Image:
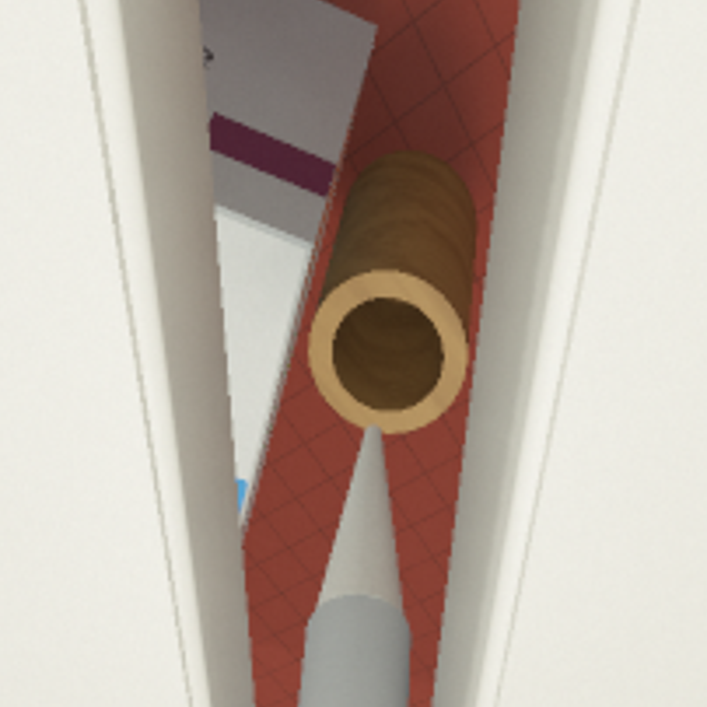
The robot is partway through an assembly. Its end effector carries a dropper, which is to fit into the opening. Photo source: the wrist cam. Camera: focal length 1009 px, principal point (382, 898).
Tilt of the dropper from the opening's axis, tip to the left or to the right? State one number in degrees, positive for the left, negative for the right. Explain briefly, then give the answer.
Tip at (373, 432)
50 mm back along its center line: (354, 697)
If it were straight, that would be at (332, 672)
The difference has a component of 26.4 px to the right
At about 8.8 px/mm, that's 26.4 / 8.8 = 3.0 mm
Its back end leans asin(3.0 / 50) = 3° that way, so its tip points to the left
Final answer: +3
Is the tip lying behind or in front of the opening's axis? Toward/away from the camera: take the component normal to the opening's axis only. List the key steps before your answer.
Tip at (373, 432), opening at (387, 357)
Gap along the axis ≈ 28.4 mm
Pushed straight in, it lands at (390, 334)
Its miss has a component of 22.3 px toward the viewer
Scale that way ≈ 6.42 px/mm
Offset = 22.3 / 6.42 = 3.5 mm
Final answer: In front
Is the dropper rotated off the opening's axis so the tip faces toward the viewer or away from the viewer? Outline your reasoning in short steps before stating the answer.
If it were straight, the dropper would be seen about 30° from end-on
It's seen about 34° from end-on
Its back end leans 34 - 30 = 4° away from the viewer, so its tip points toward the viewer
Final answer: Toward
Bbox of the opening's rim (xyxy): [332, 297, 443, 411]
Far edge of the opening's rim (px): (378, 410)
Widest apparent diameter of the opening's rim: 116 px
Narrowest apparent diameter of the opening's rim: 110 px
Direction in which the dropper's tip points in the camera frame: [0.04, -0.85, 0.52]
